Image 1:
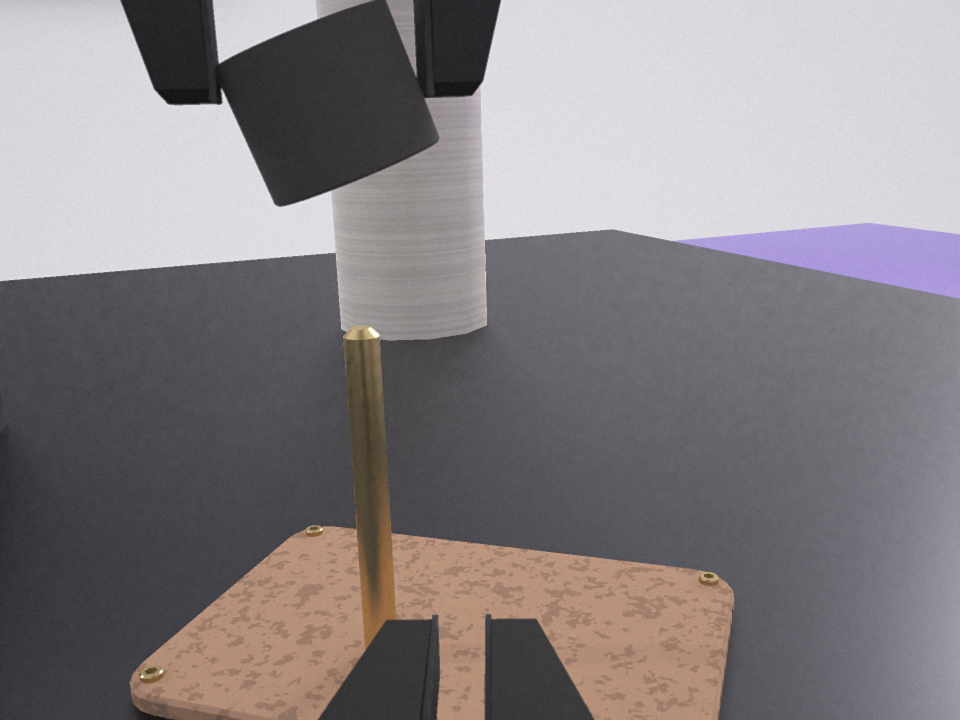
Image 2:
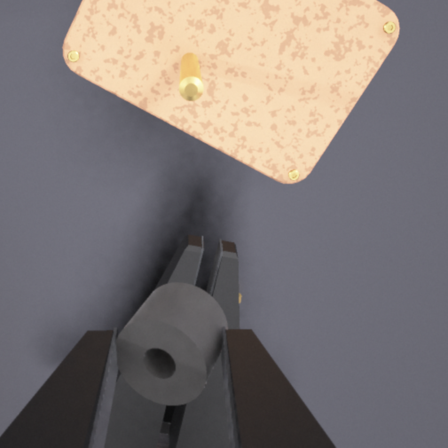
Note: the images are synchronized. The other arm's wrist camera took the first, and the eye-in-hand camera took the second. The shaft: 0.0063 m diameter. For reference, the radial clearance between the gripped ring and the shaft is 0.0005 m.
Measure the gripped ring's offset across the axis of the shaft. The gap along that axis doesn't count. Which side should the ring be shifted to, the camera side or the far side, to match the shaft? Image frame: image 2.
The camera side, 48.5 mm.
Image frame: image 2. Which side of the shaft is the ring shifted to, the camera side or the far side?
The far side, 48.5 mm.
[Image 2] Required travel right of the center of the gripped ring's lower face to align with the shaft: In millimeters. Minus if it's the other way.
2.0
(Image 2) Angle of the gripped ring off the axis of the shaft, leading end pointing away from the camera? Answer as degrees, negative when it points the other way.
0.5
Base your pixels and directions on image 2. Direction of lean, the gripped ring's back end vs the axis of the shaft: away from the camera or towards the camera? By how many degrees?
towards, 0.5°
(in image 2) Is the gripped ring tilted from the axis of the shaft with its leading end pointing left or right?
right
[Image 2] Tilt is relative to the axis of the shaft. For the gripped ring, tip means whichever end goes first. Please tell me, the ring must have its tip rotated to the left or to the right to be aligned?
To the left.
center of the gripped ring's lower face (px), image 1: (358, 173)
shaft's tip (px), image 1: (360, 327)
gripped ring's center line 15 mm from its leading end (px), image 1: (303, 44)
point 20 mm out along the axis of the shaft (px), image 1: (353, 210)
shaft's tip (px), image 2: (191, 89)
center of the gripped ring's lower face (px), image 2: (185, 321)
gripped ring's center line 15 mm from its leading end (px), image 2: (161, 360)
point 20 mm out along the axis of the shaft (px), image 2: (192, 105)
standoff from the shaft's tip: 28.9 mm
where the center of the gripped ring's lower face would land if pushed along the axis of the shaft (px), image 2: (185, 262)
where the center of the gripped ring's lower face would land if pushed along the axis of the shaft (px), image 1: (373, 412)
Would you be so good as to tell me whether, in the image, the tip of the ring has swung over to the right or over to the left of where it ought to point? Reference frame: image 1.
It has swung 19.7° over to the right.
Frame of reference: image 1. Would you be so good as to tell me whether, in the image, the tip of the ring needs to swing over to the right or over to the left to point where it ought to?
It needs to swing 19.7° over to the left.
